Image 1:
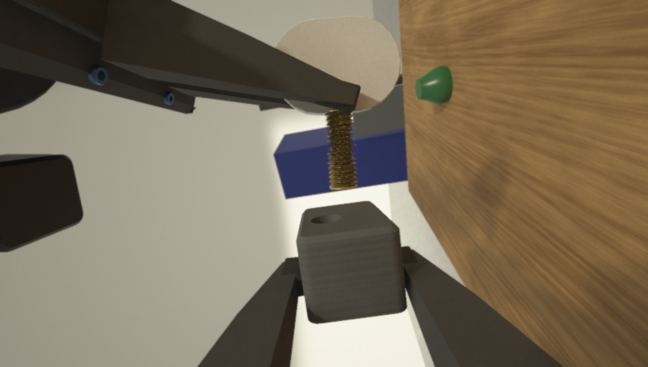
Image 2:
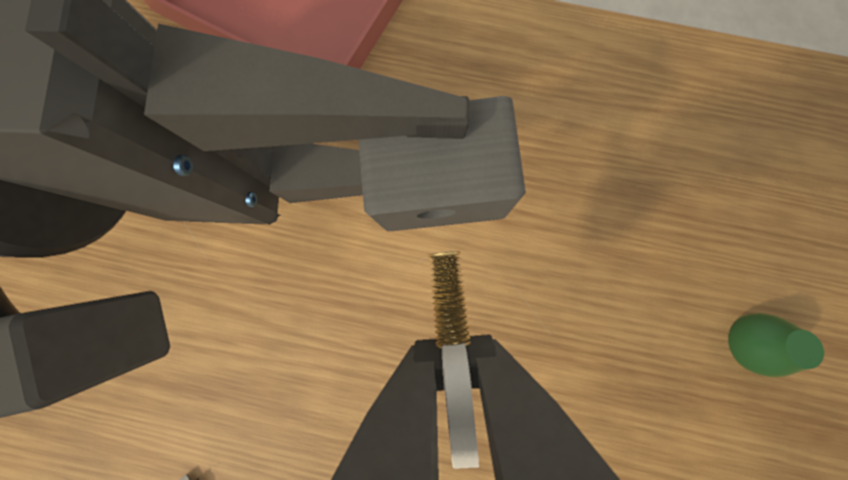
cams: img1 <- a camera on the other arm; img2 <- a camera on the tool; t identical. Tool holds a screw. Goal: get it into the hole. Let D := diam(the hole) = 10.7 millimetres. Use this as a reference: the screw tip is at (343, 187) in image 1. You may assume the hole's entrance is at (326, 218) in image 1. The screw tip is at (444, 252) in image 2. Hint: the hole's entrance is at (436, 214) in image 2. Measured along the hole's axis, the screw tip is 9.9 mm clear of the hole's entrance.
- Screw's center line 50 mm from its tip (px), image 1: (333, 33)
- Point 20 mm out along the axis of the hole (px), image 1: (318, 161)
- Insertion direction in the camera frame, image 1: [0.13, 0.98, 0.13]
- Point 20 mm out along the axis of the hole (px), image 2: (444, 288)
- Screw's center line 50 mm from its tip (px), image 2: (462, 433)
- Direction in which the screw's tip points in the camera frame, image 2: [-0.09, -0.99, 0.08]
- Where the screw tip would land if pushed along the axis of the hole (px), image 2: (440, 219)
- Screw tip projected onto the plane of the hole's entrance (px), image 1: (347, 215)

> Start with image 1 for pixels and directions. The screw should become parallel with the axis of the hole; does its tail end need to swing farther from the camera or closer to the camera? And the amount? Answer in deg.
0°

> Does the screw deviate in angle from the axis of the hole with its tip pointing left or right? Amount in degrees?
Left, 3°

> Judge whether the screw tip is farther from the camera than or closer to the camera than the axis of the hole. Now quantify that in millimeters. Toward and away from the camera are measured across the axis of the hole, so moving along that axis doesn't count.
Farther, 1 mm

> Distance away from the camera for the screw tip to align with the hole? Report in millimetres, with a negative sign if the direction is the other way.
-1
